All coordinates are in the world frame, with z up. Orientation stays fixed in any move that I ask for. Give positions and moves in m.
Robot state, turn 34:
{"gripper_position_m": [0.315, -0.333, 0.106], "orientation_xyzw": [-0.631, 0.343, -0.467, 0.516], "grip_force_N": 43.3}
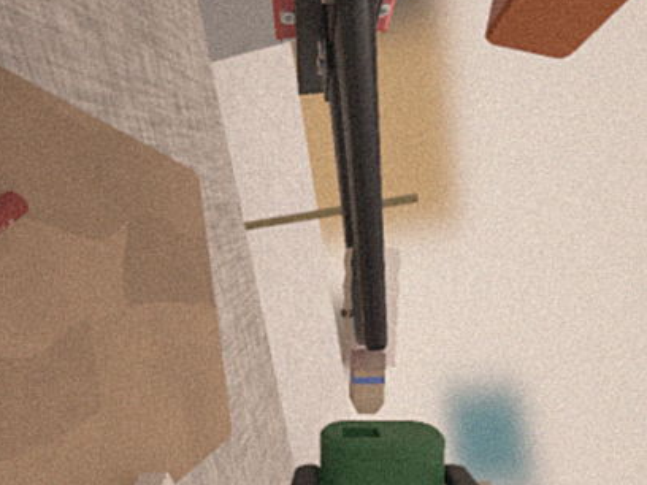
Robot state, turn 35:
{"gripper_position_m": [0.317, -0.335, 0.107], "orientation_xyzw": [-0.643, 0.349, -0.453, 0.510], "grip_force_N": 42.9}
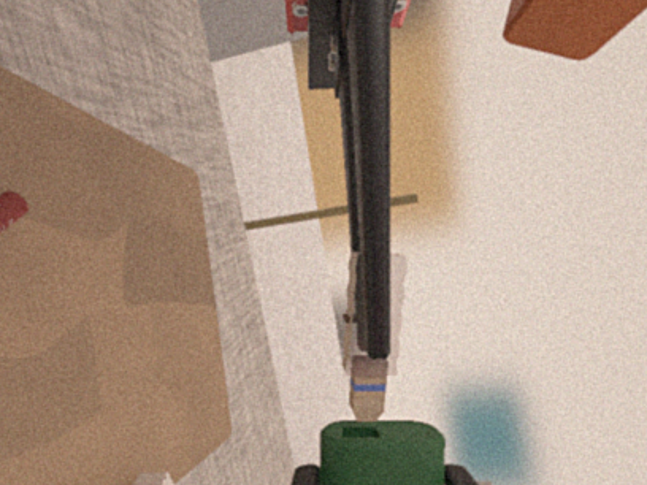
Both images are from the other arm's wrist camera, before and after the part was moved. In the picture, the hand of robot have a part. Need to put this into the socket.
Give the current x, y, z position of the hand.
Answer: [0.317, -0.335, 0.107]
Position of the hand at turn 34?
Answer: [0.315, -0.333, 0.106]
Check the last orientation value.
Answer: [-0.643, 0.349, -0.453, 0.510]
